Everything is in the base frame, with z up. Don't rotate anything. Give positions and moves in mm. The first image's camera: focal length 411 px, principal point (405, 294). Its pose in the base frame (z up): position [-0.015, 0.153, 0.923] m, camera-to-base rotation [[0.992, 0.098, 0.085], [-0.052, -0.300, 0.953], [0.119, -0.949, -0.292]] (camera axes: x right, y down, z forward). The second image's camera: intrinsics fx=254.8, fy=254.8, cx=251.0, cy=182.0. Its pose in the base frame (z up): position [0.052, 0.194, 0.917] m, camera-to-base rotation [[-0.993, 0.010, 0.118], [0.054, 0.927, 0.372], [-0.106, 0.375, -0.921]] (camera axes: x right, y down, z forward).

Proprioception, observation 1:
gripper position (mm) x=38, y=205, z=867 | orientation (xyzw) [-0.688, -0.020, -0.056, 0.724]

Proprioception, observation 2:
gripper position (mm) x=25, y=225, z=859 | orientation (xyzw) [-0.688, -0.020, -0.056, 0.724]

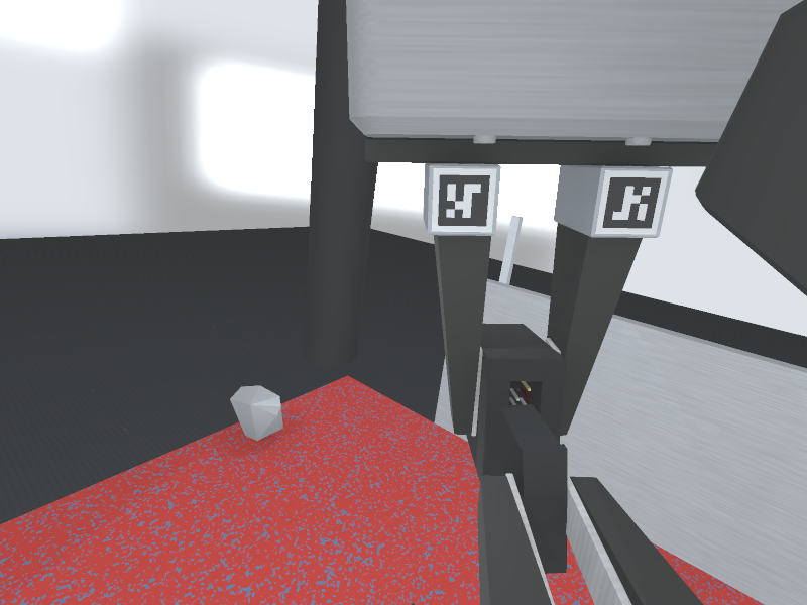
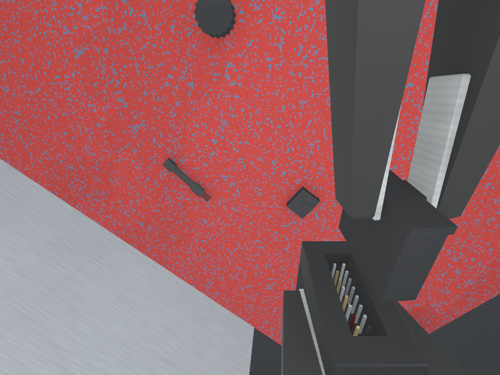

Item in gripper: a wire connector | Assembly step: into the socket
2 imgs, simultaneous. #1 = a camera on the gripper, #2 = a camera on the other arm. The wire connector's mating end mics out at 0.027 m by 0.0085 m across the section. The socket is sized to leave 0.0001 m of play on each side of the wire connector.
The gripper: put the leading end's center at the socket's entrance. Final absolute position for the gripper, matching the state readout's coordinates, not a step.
x=30, y=234, z=861
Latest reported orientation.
[-0.688, -0.020, -0.056, 0.724]
